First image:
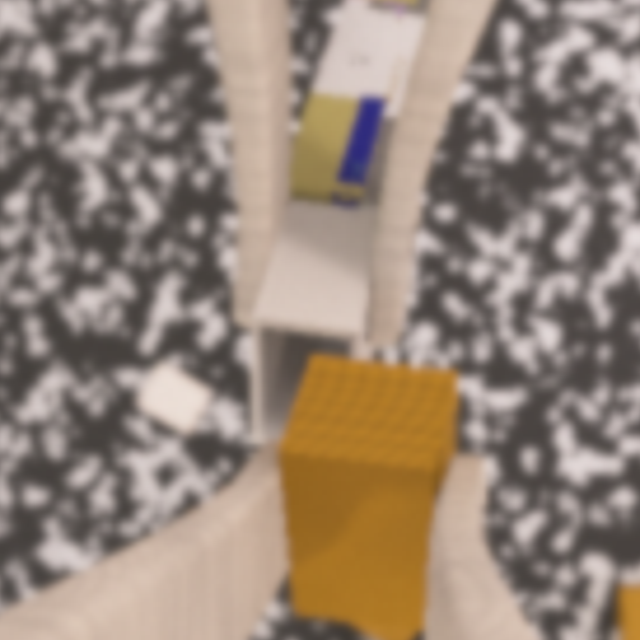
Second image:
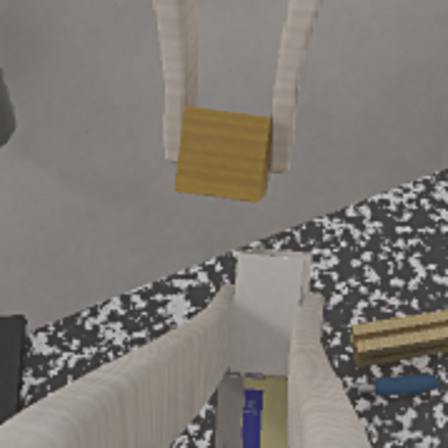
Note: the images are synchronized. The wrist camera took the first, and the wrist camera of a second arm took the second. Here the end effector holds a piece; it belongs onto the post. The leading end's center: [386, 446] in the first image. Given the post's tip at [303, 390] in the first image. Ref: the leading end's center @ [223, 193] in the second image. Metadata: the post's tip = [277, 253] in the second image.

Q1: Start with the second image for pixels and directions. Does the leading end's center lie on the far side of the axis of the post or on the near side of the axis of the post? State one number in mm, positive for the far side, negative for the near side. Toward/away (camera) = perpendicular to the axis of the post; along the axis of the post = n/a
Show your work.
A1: The second image: leading end at [223, 193], post at [277, 253]
The first image: leading end at [386, 446], post at [303, 390]
Let g be the gap along the axis, d the offset away from the second image's camera, and s the offset to the right in the second image
s ≈ -12.3 mm
In the second image it looks 11.1 mm out along the axis: 1.0 g + 0.06 d = 11.1
In the first image it looks 3.9 mm out along the axis: 0.72 g + 0.66 d + 0.21 s = 3.9
Solving: g = 11.2 mm, d = -2.4 mm
Answer: -2.4
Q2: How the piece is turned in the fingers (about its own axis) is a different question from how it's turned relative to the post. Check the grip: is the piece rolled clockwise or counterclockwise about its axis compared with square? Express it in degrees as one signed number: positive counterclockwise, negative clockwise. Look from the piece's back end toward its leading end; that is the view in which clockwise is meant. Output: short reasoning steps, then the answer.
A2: Across its leading end, its midline runs from [184, 188] to [262, 199]
Square in the fingers, that would run from [184, 188] to [262, 199]
So it's rolled about 0°
Answer: 0
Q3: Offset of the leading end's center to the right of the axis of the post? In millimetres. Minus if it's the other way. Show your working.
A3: Leading end at [223, 193], post at [277, 253]
Gap along the axis ≈ 11.3 mm
Pushed straight on, it lands at [218, 248]
Its miss has a component of 59.1 px left
Scale that way ≈ 4.79 px/mm
Offset = 59.1 / 4.79 = 12.3 mm
Answer: -12.3
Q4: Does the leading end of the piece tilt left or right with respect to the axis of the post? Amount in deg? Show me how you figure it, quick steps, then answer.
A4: Leading end at [223, 193]
10 mm back along its center line: [230, 144]
If it were straight, that would be at [228, 144]
The difference has a component of 2.0 px right
At about 4.84 px/mm, that's 2.0 / 4.84 = 0.4 mm
Its back end leans asin(0.4 / 10) = 2° that way, so its leading end points left
Answer: left, 2°
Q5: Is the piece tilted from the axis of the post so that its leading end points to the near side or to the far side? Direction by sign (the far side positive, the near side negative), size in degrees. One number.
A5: 4
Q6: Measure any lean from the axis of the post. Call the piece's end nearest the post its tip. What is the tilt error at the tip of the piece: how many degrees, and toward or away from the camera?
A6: 4° away from the camera
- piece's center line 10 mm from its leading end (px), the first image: [370, 506]
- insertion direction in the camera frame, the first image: [0.04, -0.68, 0.73]
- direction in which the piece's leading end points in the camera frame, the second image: [-0.15, 0.98, 0.11]
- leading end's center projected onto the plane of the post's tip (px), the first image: [398, 379]
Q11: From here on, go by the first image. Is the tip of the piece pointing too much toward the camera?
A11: No
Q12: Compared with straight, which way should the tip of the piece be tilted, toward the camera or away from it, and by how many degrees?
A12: Toward the camera, 4°
